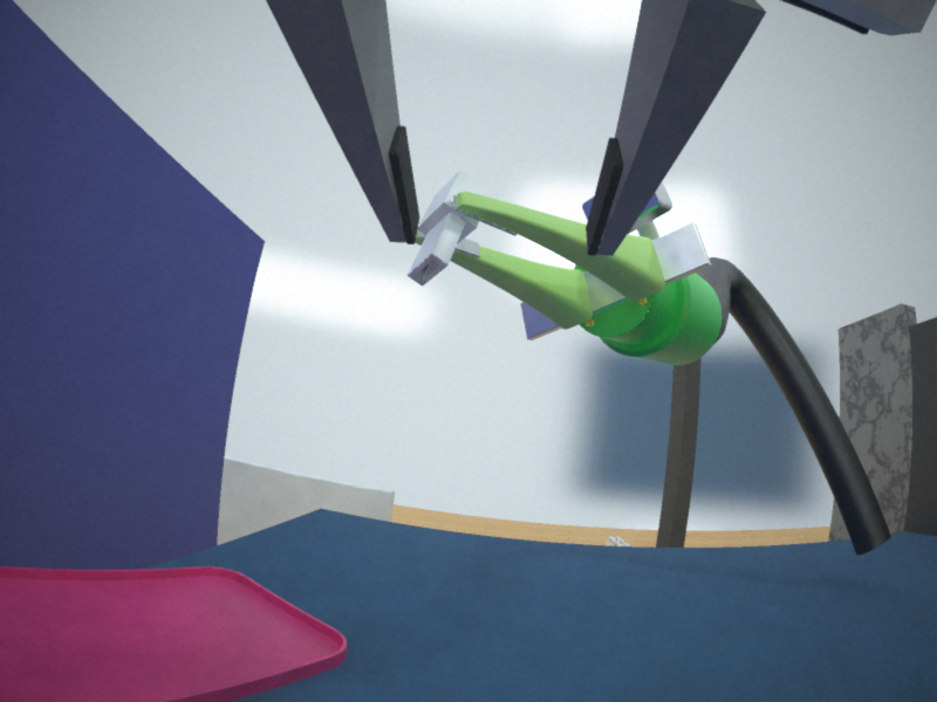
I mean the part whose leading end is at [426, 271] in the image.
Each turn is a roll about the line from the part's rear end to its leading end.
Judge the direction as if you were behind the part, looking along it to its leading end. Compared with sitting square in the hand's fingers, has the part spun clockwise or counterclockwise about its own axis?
Clockwise
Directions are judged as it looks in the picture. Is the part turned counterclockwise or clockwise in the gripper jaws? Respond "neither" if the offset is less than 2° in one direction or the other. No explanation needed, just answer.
Counterclockwise
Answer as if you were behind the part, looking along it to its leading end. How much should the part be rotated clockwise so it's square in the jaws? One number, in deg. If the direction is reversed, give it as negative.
-6
